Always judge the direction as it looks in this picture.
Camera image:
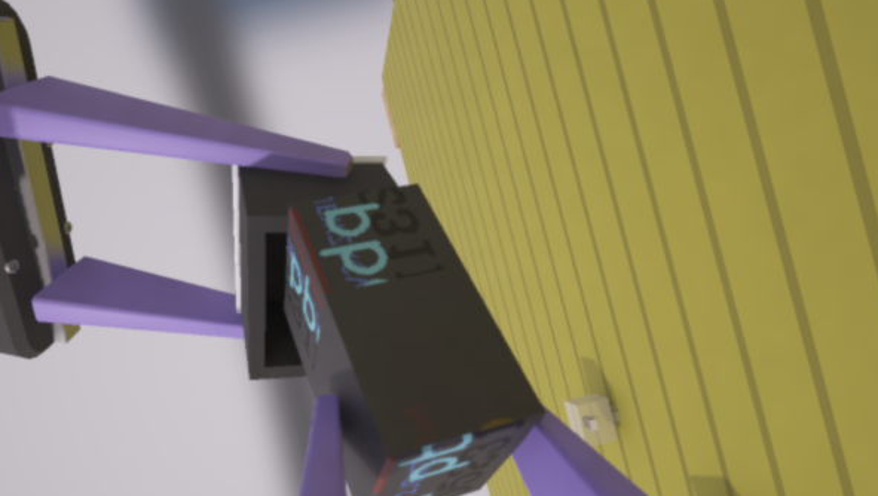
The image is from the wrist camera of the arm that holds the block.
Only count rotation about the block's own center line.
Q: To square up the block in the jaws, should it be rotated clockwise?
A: no
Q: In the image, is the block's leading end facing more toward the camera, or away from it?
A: away
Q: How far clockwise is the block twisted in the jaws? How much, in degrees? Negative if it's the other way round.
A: 6
